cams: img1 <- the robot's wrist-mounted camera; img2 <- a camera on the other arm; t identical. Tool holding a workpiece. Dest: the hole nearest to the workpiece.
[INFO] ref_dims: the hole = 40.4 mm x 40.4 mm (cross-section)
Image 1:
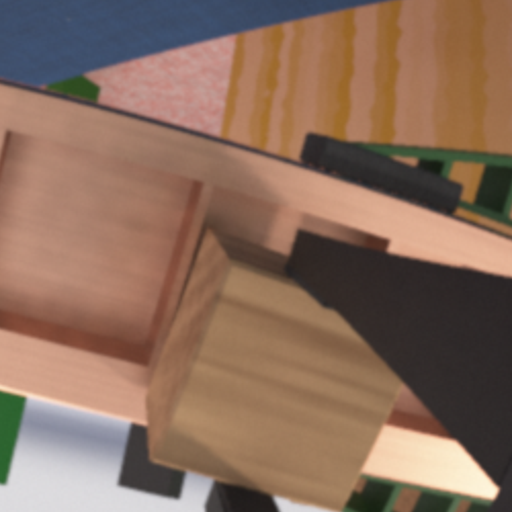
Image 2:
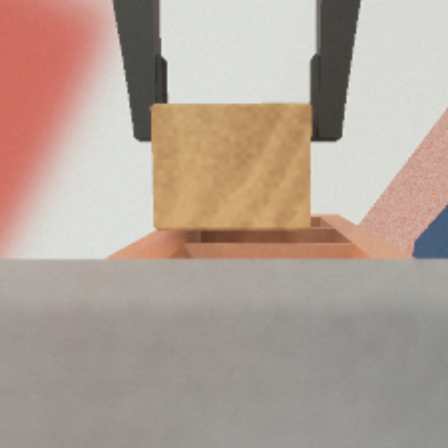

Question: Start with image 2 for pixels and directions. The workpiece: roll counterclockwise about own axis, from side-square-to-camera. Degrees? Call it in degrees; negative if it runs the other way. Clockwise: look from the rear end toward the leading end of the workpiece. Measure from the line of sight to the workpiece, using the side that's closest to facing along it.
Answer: -5
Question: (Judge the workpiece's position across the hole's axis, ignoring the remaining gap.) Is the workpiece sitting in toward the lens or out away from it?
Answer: out
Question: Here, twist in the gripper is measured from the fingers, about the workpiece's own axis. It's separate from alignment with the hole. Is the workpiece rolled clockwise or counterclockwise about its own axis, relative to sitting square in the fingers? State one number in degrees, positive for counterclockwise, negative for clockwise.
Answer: -4
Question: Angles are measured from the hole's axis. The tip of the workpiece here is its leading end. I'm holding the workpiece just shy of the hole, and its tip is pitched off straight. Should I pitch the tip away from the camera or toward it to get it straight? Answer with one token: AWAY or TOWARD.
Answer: AWAY
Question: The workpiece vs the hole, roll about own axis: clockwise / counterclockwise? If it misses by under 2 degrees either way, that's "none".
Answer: Clockwise
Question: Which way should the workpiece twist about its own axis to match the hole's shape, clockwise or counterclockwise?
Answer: Counterclockwise
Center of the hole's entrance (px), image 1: [276, 304]
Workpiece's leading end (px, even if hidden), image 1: [261, 341]
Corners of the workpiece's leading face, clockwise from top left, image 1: [210, 231], [370, 288], [304, 440], [150, 393]
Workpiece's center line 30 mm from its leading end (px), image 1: [291, 397]
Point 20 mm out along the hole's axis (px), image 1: [300, 335]
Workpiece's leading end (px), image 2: [238, 226]
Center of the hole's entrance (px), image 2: [268, 234]
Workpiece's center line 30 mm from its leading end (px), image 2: [237, 114]
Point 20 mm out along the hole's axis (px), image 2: [268, 159]
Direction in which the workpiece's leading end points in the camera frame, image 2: [0.00, 0.99, 0.14]
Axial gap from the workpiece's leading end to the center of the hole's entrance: 1.9 mm
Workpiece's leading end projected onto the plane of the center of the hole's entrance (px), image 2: [238, 233]
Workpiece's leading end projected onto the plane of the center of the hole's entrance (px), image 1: [259, 338]
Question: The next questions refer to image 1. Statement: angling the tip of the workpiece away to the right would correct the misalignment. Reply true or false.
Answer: false
